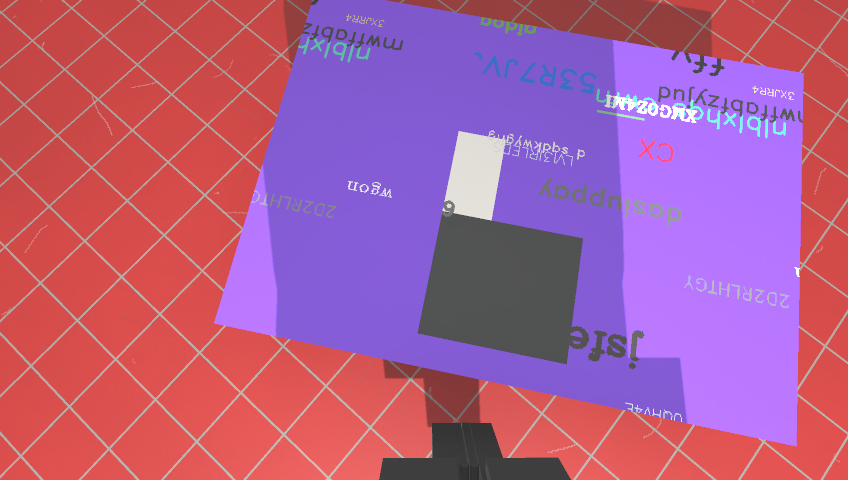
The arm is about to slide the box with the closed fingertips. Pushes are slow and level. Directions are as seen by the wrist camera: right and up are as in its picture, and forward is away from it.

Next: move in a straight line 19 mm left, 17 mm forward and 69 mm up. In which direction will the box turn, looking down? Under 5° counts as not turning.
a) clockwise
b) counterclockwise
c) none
a

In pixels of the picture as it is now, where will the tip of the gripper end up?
[395, 211]

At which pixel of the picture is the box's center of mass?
[513, 214]
